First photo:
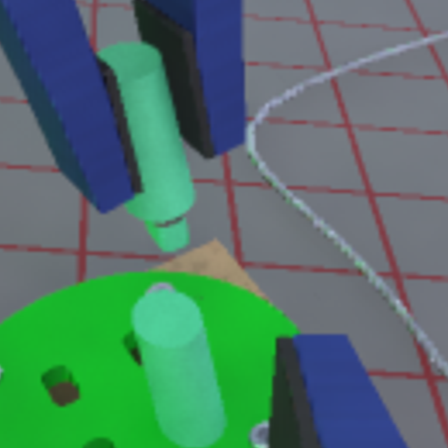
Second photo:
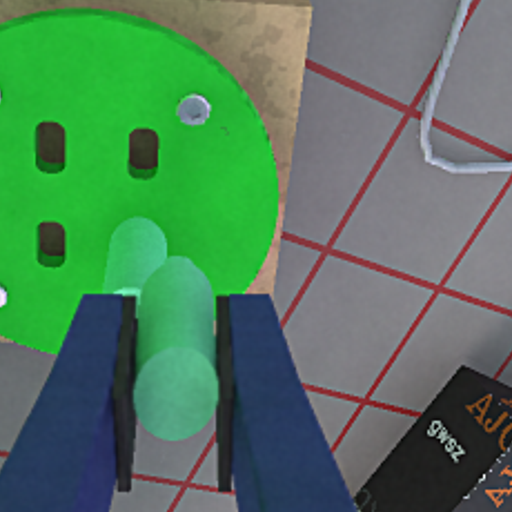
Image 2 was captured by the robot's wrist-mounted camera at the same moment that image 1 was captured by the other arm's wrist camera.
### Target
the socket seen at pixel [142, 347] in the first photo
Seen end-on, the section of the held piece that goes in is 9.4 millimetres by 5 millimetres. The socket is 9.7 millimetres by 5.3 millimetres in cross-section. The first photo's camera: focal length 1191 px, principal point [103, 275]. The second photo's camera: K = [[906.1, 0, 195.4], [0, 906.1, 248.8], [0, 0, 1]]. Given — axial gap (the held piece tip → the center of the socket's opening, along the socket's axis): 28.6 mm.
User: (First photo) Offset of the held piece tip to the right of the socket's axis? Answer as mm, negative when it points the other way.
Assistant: 8.7
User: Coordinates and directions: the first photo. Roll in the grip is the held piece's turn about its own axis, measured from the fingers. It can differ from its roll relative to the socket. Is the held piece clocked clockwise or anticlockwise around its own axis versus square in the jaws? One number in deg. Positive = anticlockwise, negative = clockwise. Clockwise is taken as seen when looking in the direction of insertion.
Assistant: -8
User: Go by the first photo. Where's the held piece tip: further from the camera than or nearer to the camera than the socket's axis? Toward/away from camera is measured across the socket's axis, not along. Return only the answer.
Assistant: nearer
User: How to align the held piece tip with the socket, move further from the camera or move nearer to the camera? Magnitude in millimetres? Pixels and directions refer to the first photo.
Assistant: further, 5.9 mm
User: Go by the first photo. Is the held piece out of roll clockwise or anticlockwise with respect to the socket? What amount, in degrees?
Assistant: clockwise, 3°
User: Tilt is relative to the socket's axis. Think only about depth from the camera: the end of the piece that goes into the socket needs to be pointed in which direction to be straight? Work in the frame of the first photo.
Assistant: Away from the camera
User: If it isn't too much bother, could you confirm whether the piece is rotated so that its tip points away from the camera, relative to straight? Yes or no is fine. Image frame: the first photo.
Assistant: No
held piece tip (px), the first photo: [168, 234]
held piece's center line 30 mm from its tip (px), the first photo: [125, 65]
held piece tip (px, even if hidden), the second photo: [175, 283]
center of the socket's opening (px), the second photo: [142, 154]
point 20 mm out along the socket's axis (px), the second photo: [136, 206]
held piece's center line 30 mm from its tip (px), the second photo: [176, 392]
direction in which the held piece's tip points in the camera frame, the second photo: [-0.02, -0.40, 0.92]
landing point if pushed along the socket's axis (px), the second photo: [178, 198]
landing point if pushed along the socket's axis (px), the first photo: [197, 358]
